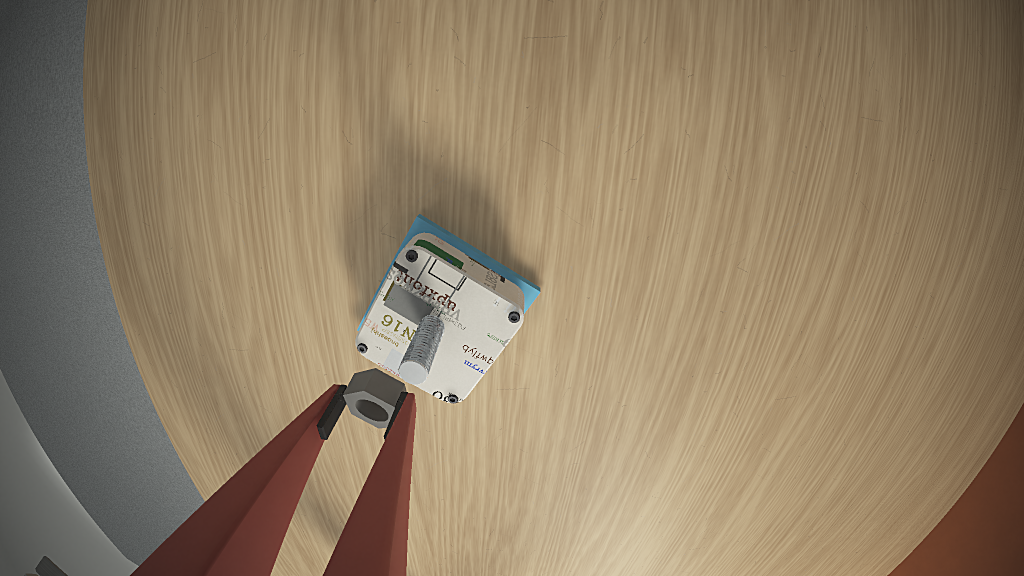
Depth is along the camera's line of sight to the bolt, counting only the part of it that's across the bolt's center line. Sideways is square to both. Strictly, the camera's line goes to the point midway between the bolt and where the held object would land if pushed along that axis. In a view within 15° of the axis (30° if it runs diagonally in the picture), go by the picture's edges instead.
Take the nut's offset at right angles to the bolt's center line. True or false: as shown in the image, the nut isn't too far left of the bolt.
False
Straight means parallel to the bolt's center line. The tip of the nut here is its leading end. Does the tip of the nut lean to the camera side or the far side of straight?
It leans to the camera side, by 15.6°.
